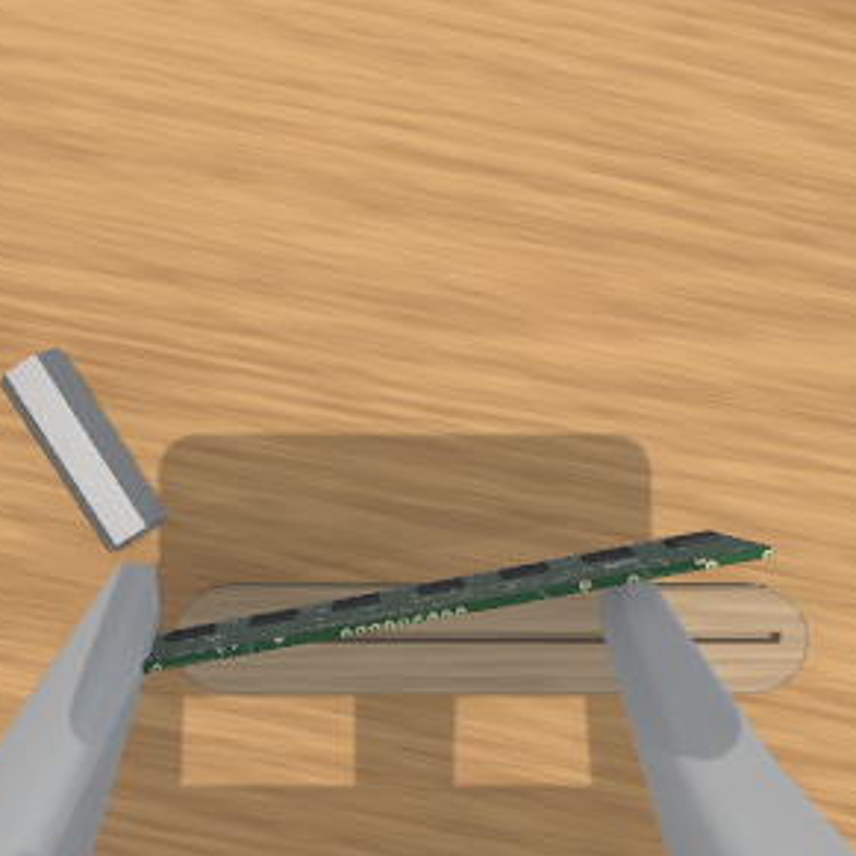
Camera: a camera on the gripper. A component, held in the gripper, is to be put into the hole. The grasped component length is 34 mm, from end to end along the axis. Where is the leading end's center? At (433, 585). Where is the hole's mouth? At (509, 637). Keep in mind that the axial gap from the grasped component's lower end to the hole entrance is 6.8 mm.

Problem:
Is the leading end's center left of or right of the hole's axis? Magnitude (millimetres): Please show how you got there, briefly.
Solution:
Leading end at (433, 585), hole at (509, 637)
Gap along the axis ≈ 6.8 mm
Pushed straight in, it lands at (431, 581)
Its miss has a component of 78.1 px left
Scale that way ≈ 5.49 px/mm
Offset = 78.1 / 5.49 = 14.2 mm
=> left, 14.2 mm
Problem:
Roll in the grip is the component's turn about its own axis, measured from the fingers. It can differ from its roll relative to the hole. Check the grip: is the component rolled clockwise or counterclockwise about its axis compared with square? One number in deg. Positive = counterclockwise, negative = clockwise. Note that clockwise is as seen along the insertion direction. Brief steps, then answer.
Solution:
Across its leading end, its midline runs from (173, 634) to (694, 536)
Square in the fingers, that would run from (168, 585) to (698, 585)
So it's rolled about 11° counterclockwise
=> 11
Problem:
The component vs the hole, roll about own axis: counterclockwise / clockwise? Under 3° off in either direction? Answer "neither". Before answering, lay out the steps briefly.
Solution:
Across its leading end, its midline runs from (173, 634) to (694, 536)
Matched to the hole, that would run from (168, 585) to (698, 585)
So it's rolled about 11° counterclockwise
=> counterclockwise
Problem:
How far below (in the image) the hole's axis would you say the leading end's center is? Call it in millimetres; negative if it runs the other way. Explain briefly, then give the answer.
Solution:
Leading end at (433, 585), hole at (509, 637)
Gap along the axis ≈ 6.8 mm
Pushed straight in, it lands at (431, 581)
Its miss has a component of 56.6 px up in the image
Scale that way ≈ 5.45 px/mm
Offset = 56.6 / 5.45 = 10.4 mm
=> -10.4
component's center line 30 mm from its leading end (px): (441, 609)
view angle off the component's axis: 7°
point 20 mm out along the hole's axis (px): (522, 657)
